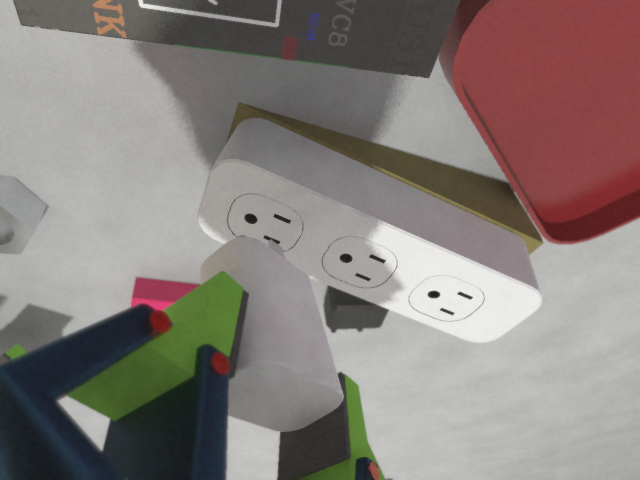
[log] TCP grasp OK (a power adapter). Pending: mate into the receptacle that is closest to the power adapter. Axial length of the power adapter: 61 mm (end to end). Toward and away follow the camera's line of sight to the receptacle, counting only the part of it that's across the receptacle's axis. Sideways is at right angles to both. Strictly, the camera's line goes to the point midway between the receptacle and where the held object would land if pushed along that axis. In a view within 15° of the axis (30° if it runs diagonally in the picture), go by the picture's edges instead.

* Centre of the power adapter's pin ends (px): (253, 247)
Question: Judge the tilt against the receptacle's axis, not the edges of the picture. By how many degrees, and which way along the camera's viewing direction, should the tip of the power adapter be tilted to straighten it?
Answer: 8.6° toward the camera
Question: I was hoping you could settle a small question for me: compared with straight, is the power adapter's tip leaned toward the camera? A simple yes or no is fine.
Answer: No
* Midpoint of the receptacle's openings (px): (264, 224)
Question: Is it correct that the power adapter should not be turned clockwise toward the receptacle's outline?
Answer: Yes
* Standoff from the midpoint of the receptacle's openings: 15 mm
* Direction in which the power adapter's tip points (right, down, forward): [-0.22, -0.65, 0.73]
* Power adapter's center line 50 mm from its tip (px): (272, 364)
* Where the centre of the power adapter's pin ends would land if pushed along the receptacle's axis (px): (262, 222)
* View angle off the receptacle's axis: 43.2°
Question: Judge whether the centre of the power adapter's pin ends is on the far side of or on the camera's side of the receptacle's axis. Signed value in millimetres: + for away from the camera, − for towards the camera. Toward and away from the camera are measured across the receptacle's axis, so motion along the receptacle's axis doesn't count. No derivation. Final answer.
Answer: -1
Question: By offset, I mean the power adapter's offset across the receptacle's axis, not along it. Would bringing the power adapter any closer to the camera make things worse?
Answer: Yes
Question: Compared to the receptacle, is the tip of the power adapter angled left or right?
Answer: Left.
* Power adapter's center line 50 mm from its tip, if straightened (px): (207, 368)
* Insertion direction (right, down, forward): [0.14, -0.67, 0.73]
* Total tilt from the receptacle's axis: 21.1°
